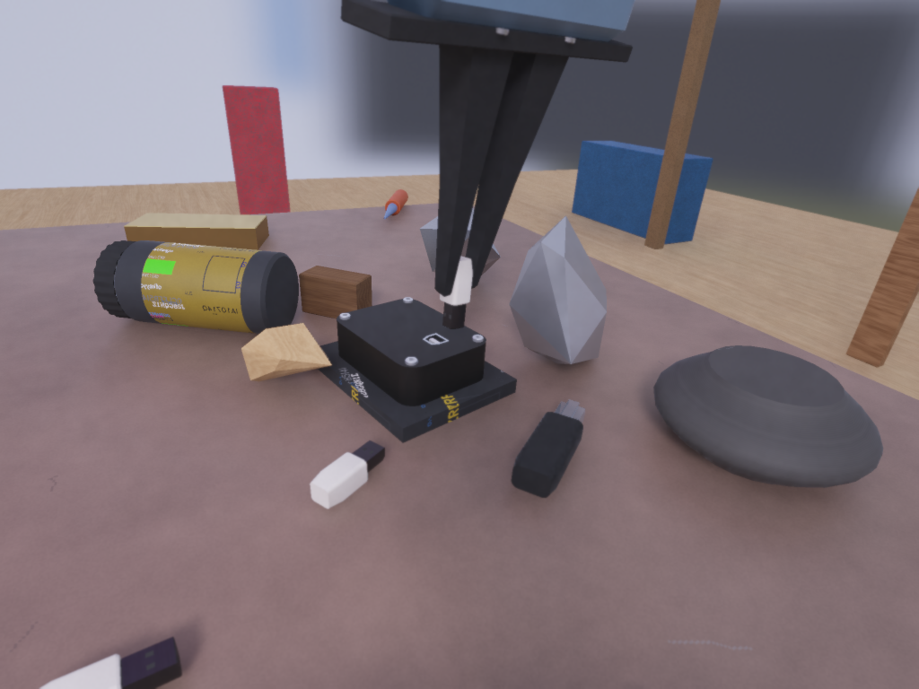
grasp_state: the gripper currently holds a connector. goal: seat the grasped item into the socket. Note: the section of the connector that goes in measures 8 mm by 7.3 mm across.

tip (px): (452, 326)
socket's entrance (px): (434, 339)
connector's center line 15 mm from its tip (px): (455, 294)
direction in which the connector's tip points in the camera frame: [-0.09, 0.93, 0.36]
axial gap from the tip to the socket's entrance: 12.0 mm
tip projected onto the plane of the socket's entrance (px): (451, 349)

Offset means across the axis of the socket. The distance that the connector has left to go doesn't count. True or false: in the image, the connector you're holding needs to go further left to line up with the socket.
True

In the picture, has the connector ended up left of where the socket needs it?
No

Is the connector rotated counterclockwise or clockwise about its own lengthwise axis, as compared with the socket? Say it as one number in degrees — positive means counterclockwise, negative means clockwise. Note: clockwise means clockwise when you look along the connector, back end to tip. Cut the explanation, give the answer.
2.7

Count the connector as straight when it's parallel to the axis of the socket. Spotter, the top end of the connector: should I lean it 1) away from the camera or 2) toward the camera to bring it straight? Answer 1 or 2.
2

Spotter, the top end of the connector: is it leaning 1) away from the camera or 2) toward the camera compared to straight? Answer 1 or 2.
1

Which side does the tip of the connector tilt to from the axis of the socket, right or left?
left

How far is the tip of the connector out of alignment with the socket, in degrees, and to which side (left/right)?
2.4 degrees, left

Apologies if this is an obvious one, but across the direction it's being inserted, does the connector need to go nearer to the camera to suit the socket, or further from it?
further

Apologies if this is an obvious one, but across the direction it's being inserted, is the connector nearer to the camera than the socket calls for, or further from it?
nearer
